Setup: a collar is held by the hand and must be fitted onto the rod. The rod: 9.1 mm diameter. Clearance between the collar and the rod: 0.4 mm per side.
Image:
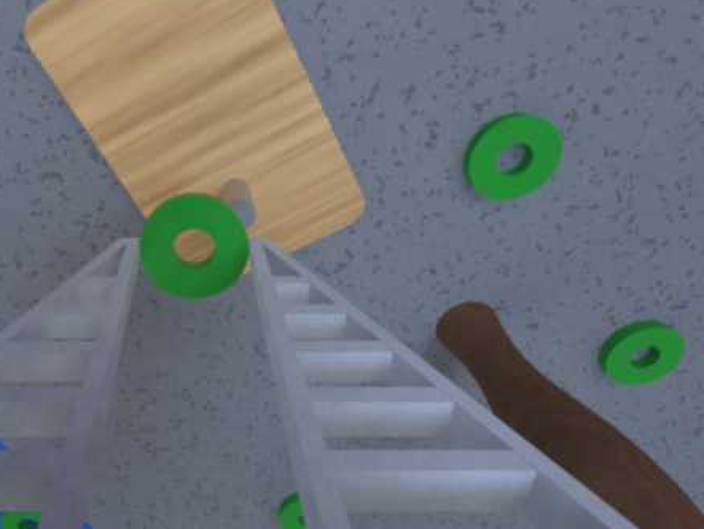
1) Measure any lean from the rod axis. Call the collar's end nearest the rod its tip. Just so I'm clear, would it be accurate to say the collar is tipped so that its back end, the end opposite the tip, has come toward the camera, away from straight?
Yes
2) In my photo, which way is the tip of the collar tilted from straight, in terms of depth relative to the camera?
Away from the camera
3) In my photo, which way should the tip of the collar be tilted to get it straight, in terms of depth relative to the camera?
Toward the camera
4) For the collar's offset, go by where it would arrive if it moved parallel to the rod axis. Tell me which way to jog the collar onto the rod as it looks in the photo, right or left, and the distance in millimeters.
Right, 12 millimeters
